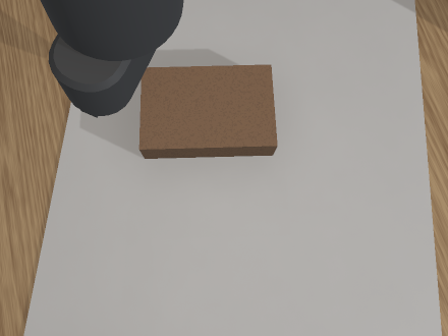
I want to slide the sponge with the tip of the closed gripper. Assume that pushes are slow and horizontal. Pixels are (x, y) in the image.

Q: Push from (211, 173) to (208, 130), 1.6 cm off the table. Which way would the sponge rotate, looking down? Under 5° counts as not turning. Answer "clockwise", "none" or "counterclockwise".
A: none
